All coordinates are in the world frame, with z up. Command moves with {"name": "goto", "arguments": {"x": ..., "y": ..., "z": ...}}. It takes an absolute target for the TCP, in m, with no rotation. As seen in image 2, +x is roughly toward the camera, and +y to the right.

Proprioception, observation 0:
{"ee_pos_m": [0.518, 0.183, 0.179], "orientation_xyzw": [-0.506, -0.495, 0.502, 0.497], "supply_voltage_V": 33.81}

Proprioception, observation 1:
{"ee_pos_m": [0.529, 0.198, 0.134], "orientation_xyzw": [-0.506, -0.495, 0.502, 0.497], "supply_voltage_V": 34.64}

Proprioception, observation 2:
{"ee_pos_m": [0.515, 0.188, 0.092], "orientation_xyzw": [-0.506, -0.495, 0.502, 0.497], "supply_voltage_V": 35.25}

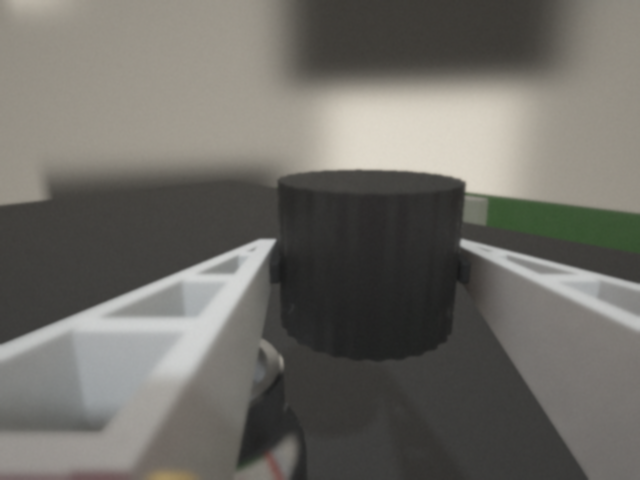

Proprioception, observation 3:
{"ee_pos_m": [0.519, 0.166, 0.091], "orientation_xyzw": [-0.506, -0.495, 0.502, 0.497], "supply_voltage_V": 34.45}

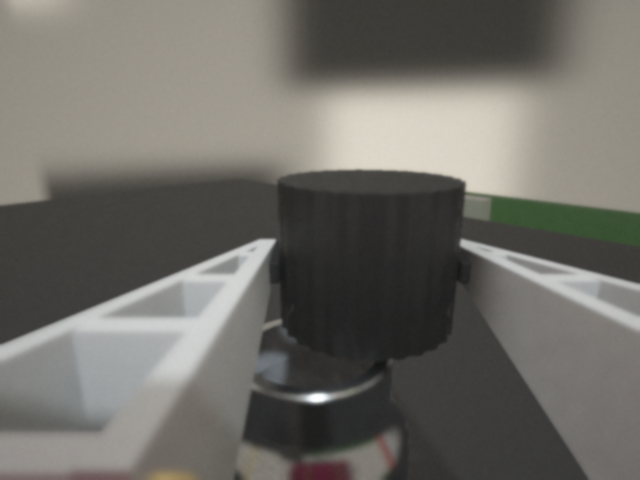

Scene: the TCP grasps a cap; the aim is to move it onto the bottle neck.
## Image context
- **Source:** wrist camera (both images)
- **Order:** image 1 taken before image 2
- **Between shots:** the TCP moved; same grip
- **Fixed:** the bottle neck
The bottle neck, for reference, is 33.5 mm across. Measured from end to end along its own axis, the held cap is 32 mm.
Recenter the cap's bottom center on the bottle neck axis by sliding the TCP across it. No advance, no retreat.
{"name": "goto", "arguments": {"x": 0.529, "y": 0.154, "z": 0.091}}

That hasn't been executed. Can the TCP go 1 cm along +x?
{"name": "goto", "arguments": {"x": 0.529, "y": 0.166, "z": 0.091}}

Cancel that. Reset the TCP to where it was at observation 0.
{"name": "goto", "arguments": {"x": 0.518, "y": 0.183, "z": 0.179}}
